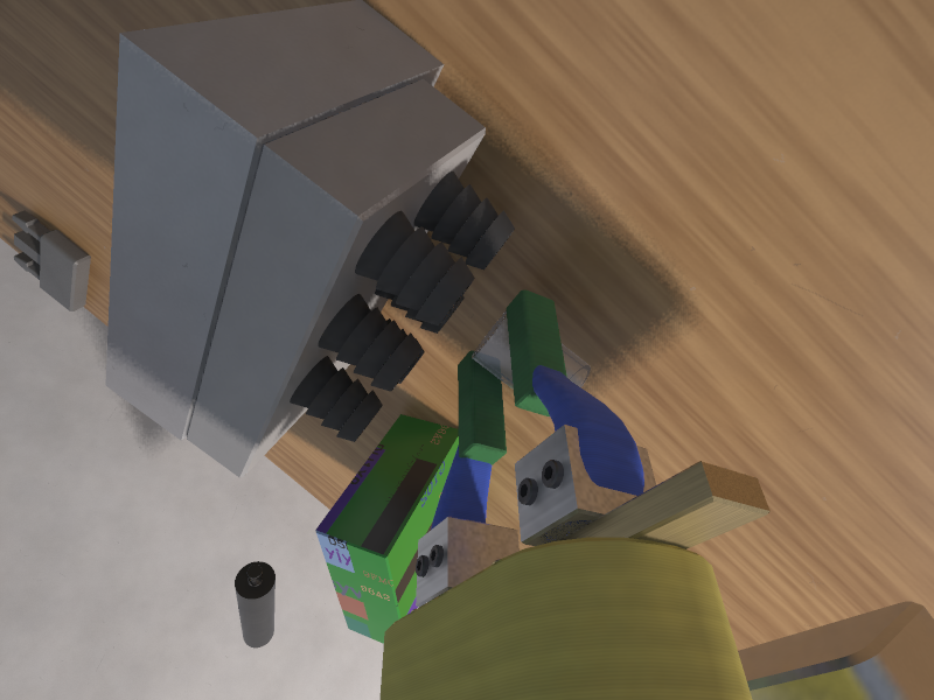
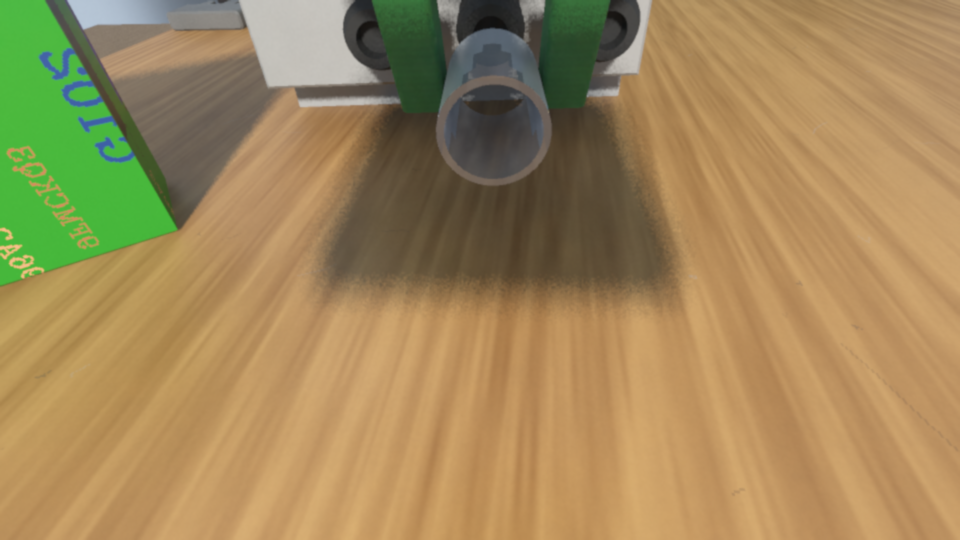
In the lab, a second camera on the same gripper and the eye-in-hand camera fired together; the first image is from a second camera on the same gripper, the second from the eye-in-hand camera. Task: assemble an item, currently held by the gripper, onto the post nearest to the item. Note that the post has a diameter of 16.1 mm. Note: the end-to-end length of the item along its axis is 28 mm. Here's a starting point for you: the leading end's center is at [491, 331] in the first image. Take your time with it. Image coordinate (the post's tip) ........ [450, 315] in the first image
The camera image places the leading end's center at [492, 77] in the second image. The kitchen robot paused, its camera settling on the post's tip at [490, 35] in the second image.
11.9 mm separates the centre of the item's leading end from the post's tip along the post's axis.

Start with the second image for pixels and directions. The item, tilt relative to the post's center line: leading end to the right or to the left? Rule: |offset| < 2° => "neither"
neither
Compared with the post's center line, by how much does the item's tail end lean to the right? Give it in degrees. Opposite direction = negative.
-1
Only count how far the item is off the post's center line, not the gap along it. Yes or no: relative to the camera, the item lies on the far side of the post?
Yes
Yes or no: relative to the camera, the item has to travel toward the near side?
Yes
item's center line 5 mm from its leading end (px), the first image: [505, 341]
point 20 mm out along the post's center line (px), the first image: [507, 359]
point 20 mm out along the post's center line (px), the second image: [492, 63]
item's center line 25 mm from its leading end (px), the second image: [493, 126]
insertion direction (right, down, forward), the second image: [0.01, -0.66, 0.76]
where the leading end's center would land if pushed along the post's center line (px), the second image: [491, 60]
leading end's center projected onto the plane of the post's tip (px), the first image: [458, 306]
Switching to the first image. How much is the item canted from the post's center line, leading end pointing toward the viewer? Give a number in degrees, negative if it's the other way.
0
